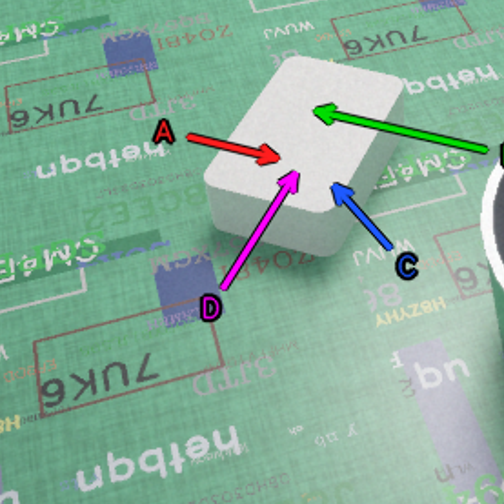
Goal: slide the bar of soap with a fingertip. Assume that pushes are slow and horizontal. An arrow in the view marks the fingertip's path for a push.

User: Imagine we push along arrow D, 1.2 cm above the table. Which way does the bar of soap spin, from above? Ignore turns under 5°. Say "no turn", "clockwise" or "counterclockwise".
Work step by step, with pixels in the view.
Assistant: The push goes from (223, 287) to (294, 174).
In the view, it goes mostly up.
The center of mass is at (310, 150).
The push's line passes through the center of mass.
Pushing up, through the center of mass, slides it with almost no turn.
Answer: no turn
